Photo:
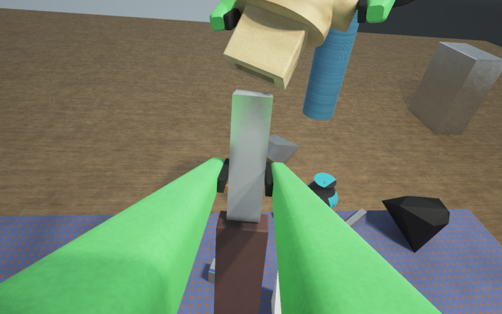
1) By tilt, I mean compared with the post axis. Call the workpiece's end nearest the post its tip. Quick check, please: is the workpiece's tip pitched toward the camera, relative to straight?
Yes

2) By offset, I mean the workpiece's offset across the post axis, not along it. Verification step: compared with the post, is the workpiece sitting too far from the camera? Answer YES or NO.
YES

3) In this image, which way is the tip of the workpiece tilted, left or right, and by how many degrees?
Left, 21 degrees

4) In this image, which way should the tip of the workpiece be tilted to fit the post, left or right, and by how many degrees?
Right, 21 degrees

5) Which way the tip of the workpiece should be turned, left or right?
It should be turned to the right.
